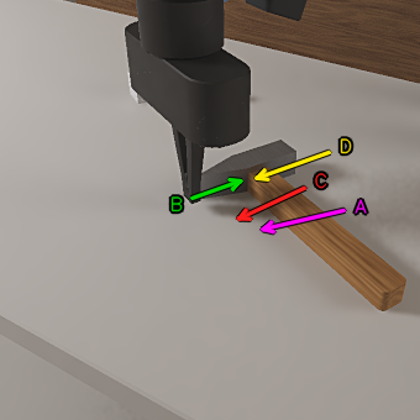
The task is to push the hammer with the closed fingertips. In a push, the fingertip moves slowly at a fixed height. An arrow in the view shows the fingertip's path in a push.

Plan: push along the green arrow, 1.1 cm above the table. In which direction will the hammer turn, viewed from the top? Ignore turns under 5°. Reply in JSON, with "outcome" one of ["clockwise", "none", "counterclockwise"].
{"outcome": "clockwise"}
